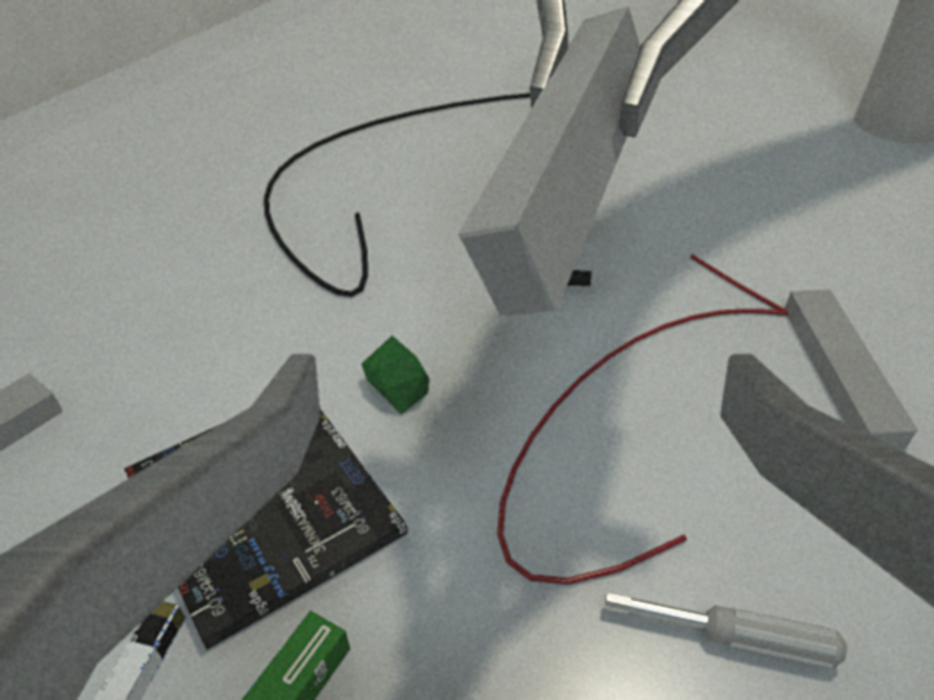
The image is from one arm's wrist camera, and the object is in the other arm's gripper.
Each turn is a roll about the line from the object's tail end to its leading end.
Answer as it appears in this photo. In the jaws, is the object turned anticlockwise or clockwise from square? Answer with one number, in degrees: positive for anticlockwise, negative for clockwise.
25
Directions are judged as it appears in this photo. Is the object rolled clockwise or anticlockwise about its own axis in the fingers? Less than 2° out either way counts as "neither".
Anticlockwise
